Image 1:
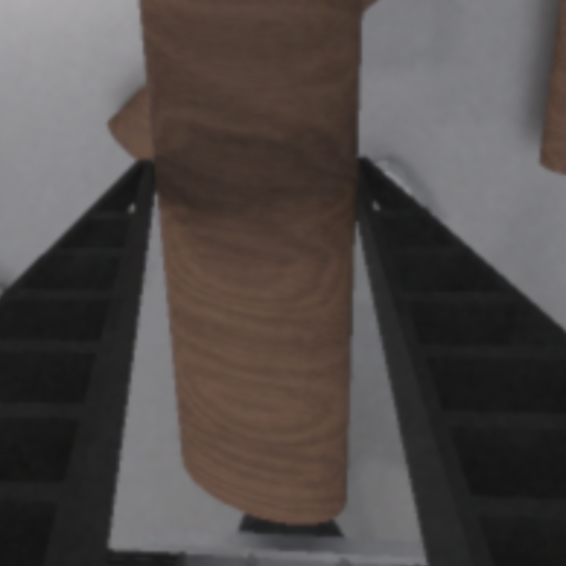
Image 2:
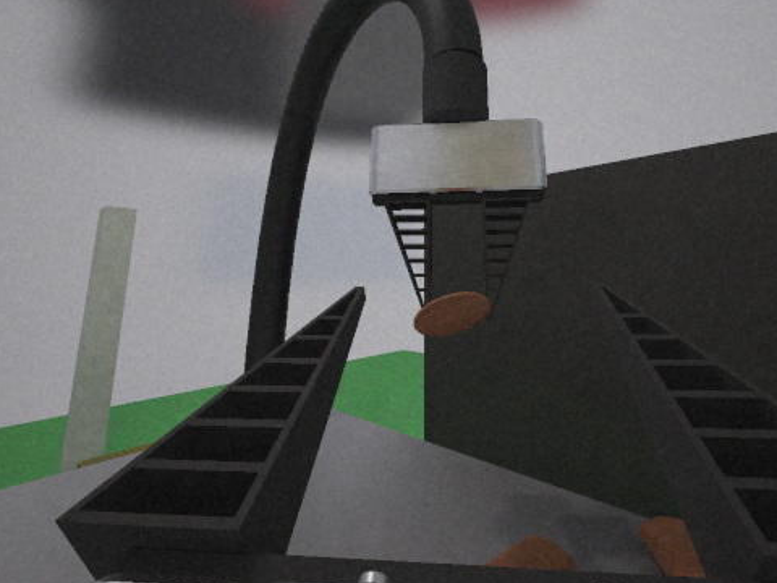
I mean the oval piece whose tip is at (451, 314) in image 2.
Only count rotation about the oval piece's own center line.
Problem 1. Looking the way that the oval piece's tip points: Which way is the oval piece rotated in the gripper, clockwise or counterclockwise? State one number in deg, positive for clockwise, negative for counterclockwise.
17
